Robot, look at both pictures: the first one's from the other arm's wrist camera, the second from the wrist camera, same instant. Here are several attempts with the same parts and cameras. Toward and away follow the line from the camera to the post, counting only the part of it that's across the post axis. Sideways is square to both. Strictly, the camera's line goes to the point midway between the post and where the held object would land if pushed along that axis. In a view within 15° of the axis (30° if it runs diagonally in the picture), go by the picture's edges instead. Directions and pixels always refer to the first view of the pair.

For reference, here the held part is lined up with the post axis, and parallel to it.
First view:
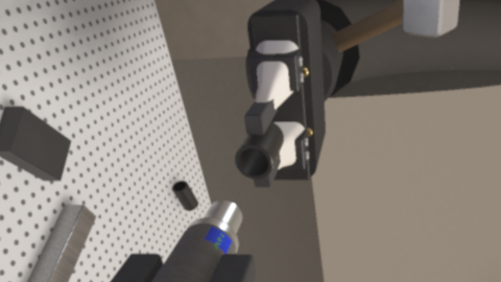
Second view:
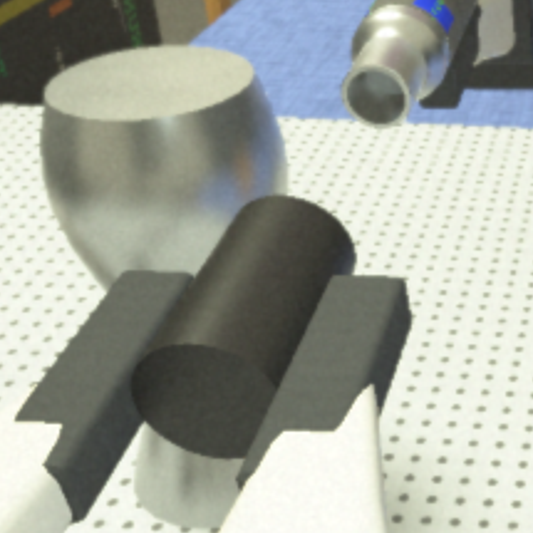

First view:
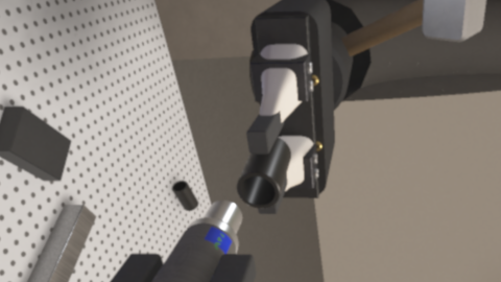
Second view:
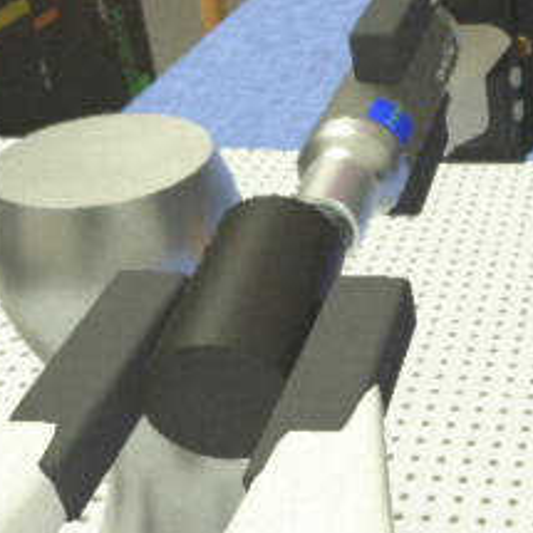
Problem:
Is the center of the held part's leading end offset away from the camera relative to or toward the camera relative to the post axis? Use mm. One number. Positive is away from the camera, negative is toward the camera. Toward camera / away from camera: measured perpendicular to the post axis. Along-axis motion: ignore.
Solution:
-4.7
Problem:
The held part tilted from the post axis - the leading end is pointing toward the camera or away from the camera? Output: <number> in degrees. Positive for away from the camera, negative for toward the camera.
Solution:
4.6
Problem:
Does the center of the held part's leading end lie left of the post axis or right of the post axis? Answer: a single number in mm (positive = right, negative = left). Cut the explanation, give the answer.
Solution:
6.4
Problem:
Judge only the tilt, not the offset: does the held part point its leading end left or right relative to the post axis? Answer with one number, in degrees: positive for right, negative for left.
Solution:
2.7
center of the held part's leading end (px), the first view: (258, 191)
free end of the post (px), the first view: (225, 214)

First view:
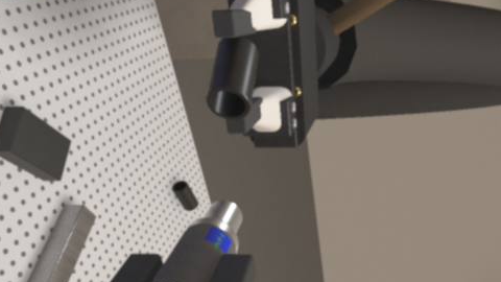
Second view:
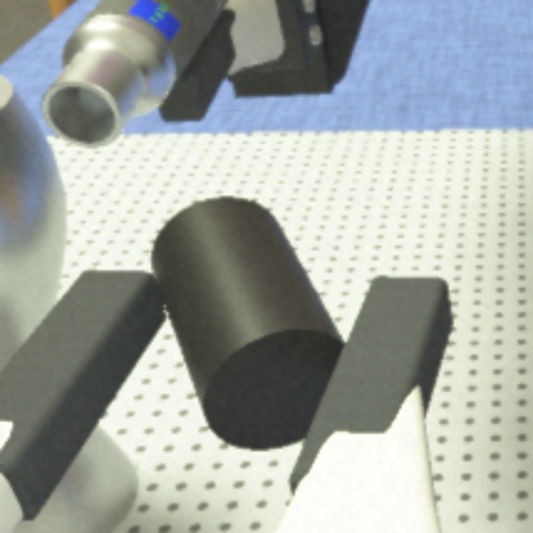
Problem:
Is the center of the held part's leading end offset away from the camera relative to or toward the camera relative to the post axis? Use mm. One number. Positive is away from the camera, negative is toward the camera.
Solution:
-19.2
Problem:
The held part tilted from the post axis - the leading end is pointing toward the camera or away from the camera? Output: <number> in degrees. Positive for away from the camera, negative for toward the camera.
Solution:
20.0
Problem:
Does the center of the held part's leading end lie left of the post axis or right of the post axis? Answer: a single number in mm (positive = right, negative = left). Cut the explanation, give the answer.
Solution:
-19.8
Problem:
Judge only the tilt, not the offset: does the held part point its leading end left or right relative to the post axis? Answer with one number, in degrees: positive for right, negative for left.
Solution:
18.1
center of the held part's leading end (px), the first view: (228, 104)
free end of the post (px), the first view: (225, 214)

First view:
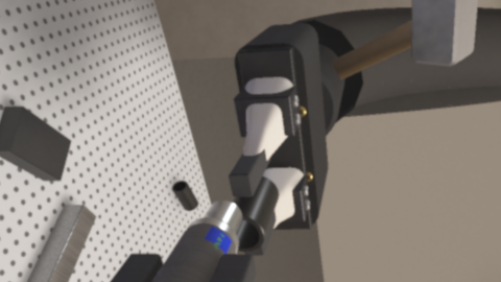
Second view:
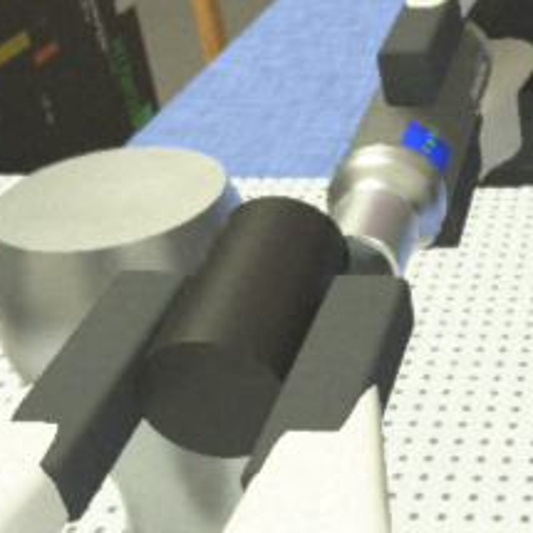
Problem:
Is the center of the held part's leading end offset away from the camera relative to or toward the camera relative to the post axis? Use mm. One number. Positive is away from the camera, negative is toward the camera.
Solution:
5.1
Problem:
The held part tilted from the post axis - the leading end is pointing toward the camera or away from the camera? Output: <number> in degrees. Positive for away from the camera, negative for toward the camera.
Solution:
2.1
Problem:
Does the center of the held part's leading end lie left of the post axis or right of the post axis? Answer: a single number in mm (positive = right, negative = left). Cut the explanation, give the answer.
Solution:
7.7
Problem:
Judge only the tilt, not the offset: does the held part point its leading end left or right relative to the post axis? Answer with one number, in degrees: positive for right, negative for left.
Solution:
0.8
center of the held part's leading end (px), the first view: (241, 234)
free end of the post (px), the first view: (225, 214)

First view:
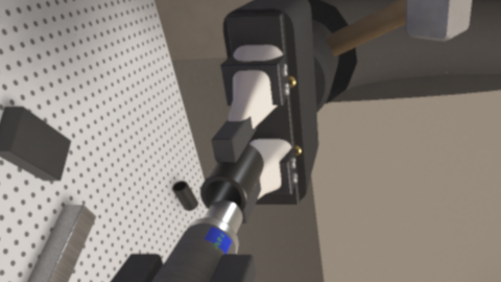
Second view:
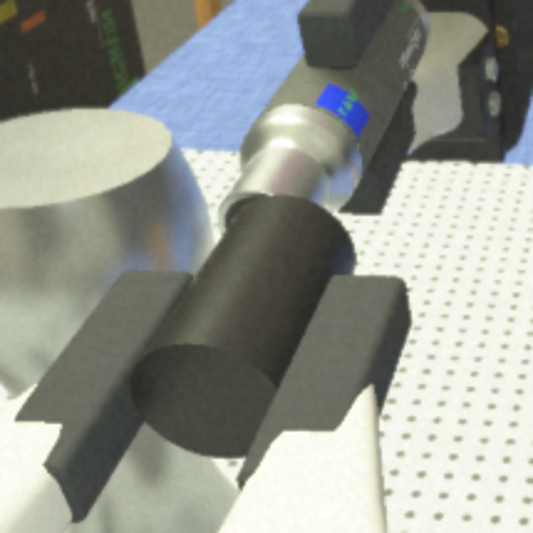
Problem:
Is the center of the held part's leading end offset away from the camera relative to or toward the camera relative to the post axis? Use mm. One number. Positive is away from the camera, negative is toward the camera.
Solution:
-3.8
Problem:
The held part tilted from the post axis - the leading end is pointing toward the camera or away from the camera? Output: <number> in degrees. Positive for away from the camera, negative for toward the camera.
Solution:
0.0
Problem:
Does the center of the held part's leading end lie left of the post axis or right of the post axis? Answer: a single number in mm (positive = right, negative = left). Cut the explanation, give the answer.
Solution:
-3.5
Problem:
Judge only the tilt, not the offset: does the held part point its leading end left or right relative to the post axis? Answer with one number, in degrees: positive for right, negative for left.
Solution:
0.0
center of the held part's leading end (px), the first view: (223, 197)
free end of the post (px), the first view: (225, 214)

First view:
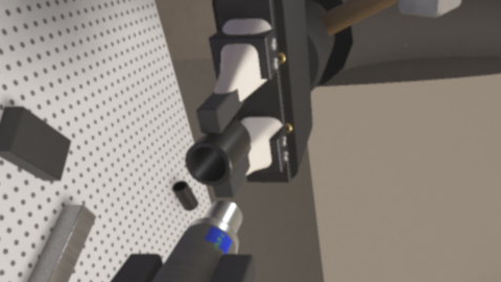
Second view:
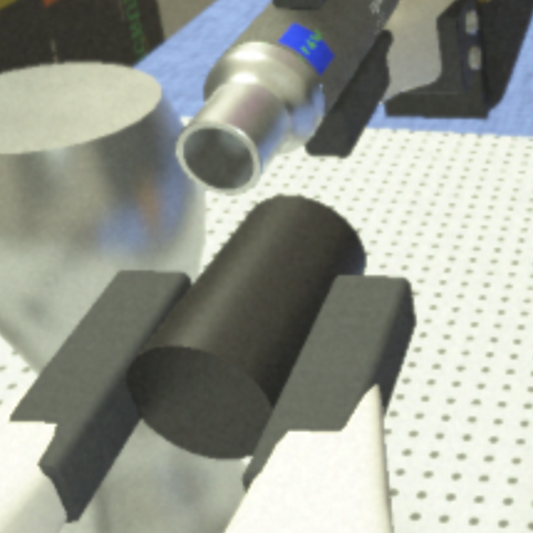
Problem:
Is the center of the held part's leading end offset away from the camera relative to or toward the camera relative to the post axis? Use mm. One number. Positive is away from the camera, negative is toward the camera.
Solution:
-7.1
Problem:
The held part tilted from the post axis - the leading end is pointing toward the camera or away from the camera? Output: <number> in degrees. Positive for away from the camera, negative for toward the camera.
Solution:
-3.0
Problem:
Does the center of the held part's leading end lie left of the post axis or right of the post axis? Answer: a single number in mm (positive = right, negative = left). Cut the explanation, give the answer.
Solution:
-13.6
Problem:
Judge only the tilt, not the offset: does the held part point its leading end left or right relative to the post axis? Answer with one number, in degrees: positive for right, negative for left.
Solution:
-2.0
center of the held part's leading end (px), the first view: (207, 164)
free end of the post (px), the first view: (225, 214)
